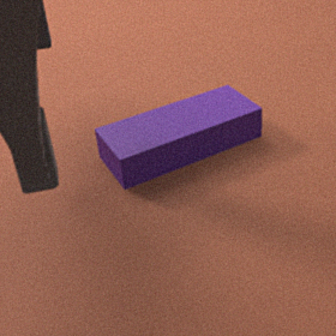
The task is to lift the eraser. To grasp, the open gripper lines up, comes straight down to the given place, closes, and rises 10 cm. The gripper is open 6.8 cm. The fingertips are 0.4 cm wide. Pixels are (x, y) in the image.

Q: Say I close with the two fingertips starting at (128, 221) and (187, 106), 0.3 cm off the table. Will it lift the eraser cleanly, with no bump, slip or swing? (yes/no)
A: yes
